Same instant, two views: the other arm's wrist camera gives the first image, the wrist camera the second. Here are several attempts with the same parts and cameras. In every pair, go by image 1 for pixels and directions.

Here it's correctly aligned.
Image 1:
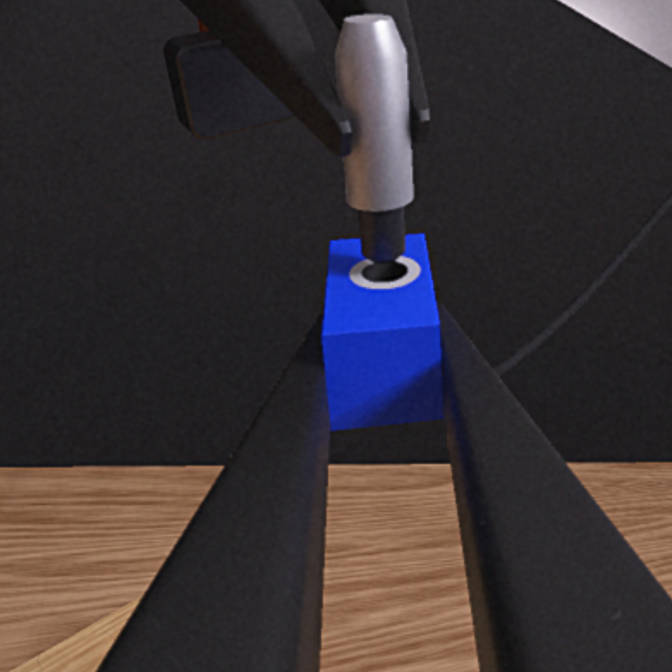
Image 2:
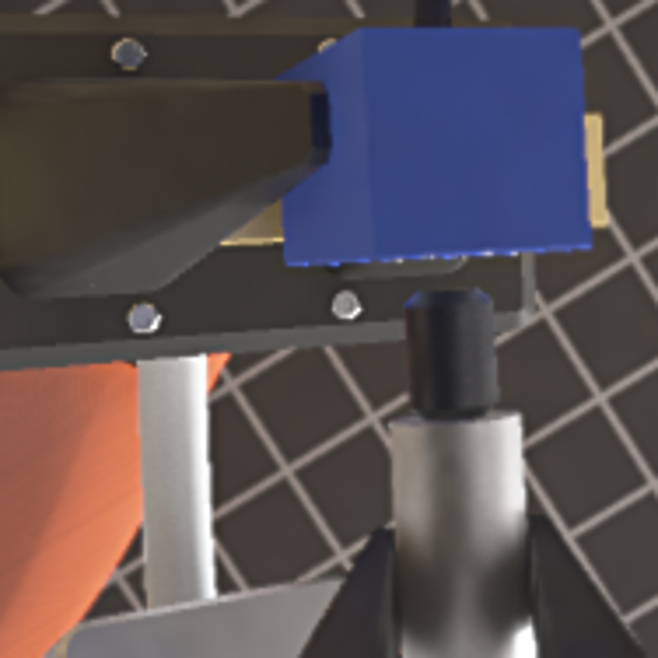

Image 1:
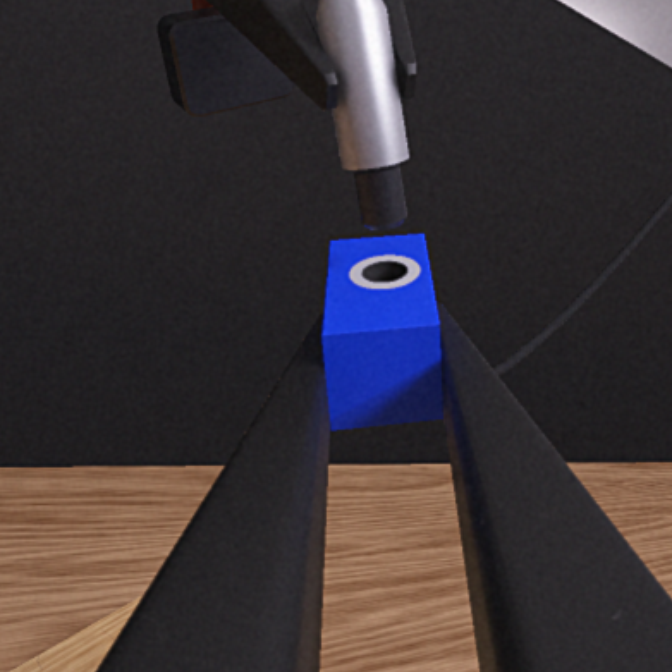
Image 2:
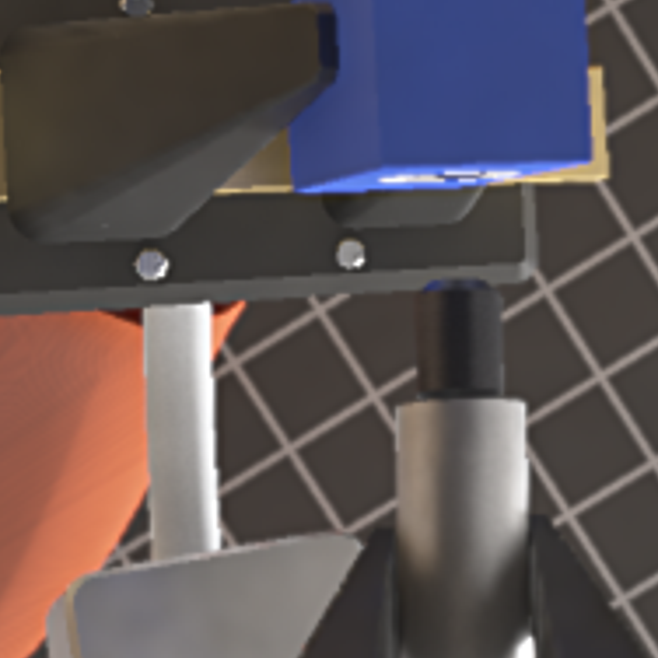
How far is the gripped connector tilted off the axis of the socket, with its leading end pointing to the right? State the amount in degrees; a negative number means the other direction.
5
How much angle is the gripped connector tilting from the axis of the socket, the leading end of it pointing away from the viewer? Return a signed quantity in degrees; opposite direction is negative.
-10
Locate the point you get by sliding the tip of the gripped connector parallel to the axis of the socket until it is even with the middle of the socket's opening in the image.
(388, 275)

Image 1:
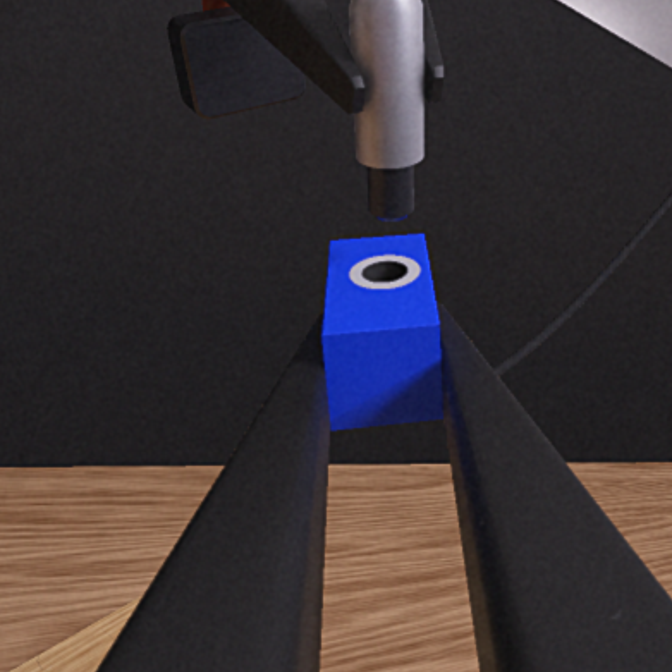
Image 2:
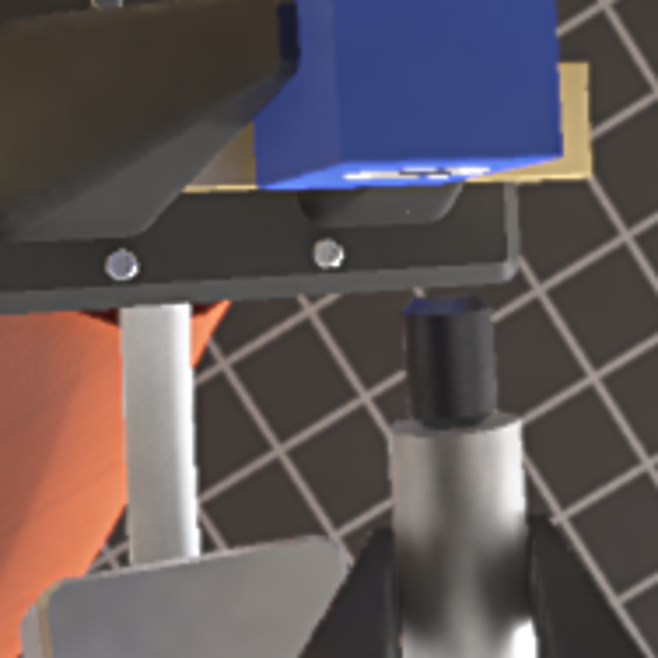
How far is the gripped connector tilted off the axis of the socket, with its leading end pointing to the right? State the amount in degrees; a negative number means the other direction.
-2
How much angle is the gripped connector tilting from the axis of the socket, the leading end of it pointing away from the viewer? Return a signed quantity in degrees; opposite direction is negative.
4
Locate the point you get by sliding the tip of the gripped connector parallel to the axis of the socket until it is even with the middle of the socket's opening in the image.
(394, 269)
